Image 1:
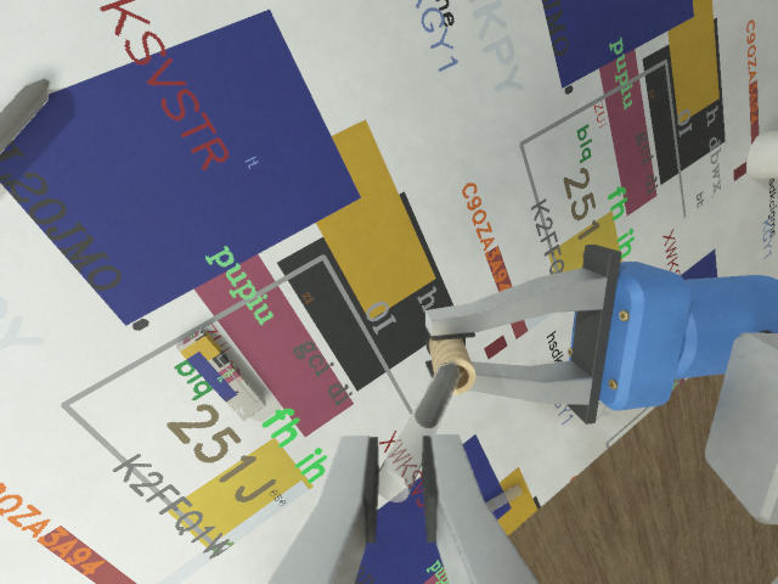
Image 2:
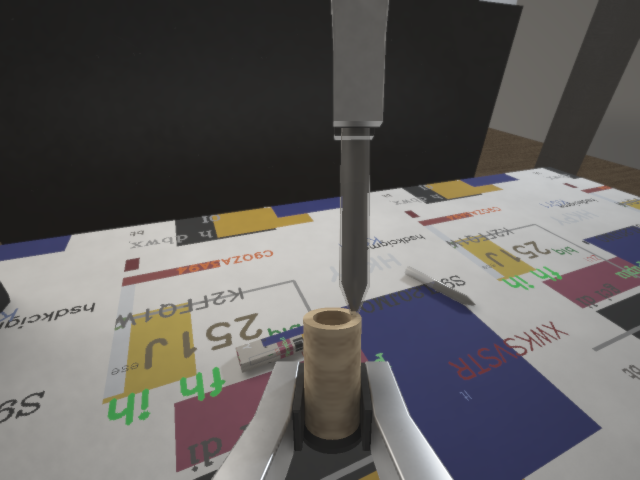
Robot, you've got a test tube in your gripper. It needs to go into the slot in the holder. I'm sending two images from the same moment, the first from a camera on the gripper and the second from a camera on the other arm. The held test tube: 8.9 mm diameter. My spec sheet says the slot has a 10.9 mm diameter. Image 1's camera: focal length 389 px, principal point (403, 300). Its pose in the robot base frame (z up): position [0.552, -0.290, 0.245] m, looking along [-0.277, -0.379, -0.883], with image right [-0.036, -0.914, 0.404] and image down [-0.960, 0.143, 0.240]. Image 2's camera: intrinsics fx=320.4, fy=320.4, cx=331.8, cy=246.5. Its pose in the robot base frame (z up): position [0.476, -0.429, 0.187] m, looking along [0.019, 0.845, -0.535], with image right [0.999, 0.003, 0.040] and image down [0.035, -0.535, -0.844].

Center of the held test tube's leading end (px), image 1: (453, 364)
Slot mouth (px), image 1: (455, 377)
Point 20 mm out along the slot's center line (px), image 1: (463, 405)
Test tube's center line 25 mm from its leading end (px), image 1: (437, 396)
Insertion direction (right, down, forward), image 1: [-0.02, -0.31, 0.95]
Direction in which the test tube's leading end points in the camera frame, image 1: [0.33, -0.28, 0.90]
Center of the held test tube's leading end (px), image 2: (354, 314)
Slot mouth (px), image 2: (332, 317)
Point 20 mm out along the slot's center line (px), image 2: (332, 246)
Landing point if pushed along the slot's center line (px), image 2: (354, 316)
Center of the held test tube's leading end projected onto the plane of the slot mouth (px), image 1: (453, 363)
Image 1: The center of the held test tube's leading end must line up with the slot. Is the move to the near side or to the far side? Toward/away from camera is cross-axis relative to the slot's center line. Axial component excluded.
Far side
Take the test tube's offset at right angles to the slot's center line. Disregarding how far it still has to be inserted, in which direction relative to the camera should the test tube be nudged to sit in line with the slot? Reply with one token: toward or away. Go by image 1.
away
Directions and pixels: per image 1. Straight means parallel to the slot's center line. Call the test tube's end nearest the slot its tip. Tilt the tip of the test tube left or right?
Left
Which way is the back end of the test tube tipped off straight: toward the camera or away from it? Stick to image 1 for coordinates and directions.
The back end is tipped toward the camera.
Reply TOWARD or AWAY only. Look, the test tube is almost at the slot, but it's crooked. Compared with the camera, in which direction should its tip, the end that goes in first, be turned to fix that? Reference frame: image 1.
TOWARD
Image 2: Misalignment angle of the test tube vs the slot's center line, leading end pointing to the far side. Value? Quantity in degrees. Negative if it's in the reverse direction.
-20
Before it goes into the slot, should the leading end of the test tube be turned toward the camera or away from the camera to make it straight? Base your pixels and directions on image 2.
away
